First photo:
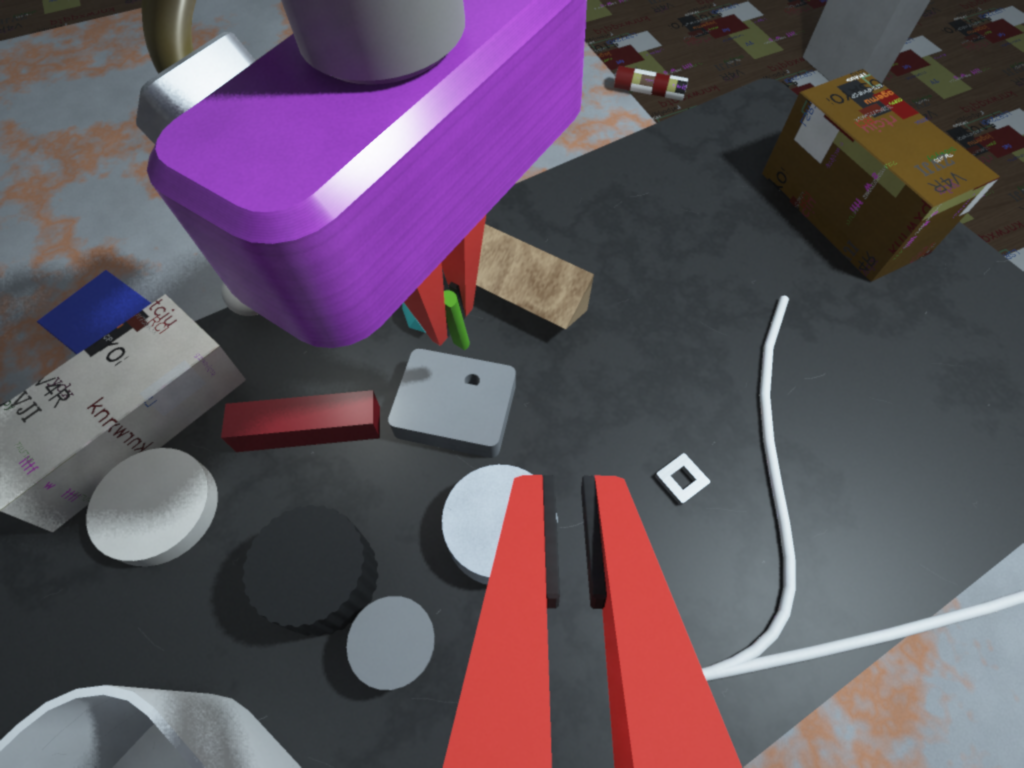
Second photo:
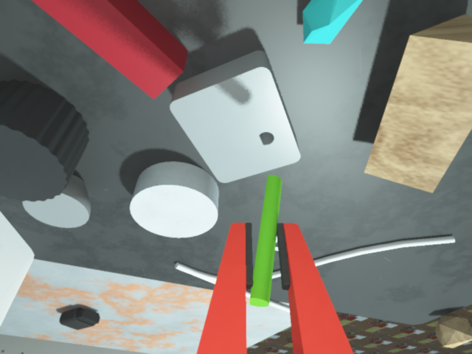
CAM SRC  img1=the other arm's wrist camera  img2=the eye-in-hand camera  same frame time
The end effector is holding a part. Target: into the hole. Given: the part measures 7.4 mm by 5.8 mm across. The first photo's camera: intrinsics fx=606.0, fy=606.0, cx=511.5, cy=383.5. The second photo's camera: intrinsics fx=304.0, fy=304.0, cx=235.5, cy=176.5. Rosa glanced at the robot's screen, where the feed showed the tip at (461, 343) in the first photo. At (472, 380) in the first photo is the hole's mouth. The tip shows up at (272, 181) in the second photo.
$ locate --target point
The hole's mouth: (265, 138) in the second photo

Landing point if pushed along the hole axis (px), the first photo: (465, 376)
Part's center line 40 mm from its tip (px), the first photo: (449, 306)
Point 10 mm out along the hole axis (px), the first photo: (470, 370)
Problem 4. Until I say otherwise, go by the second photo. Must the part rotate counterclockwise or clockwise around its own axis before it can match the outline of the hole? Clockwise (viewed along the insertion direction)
Counterclockwise
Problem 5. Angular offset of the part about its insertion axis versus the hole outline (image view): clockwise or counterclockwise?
clockwise
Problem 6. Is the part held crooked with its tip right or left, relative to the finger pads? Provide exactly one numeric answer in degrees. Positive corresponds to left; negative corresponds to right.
-9
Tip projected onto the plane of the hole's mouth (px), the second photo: (266, 132)
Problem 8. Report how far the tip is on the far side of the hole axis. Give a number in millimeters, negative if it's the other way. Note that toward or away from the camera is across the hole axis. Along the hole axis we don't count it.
-4
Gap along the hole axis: 31 mm
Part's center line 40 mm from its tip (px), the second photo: (259, 281)
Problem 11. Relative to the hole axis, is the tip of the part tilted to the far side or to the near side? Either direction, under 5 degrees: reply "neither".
neither
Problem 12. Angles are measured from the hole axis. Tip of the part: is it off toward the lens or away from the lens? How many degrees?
Toward the lens, 3°
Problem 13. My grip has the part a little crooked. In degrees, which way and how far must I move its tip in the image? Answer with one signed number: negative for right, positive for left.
11°
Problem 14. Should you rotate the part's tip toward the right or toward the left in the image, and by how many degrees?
Toward the left, 11°
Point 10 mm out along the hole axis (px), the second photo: (267, 153)
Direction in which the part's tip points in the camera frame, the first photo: [0.04, 0.30, 0.95]
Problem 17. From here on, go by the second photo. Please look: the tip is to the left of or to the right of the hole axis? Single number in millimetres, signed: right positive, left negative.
1
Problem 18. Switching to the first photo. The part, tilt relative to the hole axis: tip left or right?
Right
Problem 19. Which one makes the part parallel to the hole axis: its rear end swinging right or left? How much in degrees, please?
Right, 4 degrees
